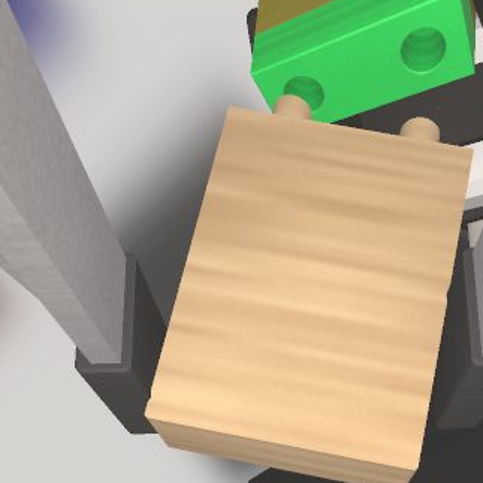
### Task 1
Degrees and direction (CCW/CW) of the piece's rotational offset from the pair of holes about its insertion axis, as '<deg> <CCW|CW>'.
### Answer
25.3 CW

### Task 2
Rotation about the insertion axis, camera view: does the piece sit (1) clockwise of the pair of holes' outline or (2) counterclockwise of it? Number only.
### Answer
1

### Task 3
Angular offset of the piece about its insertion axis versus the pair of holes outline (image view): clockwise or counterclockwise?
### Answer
clockwise

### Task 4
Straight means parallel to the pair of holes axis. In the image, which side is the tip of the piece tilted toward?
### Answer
Right

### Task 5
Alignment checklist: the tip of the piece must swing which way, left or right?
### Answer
left

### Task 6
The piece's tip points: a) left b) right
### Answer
b
